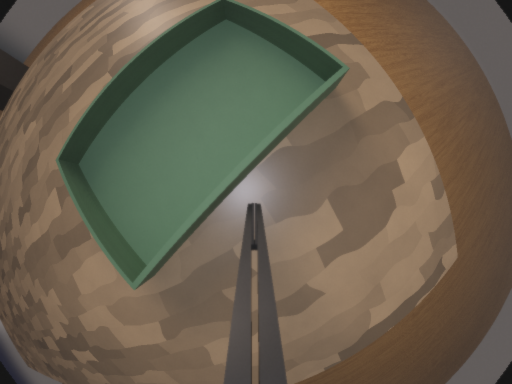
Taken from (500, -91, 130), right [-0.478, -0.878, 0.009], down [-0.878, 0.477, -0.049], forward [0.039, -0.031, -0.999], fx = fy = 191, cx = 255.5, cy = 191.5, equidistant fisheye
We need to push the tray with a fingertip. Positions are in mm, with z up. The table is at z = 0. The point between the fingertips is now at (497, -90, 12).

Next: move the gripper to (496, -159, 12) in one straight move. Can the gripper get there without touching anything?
Yes

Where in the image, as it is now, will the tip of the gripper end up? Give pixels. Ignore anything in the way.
(344, 159)

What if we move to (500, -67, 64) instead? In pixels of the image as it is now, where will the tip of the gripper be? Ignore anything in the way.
(195, 235)

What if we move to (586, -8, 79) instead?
(43, 130)
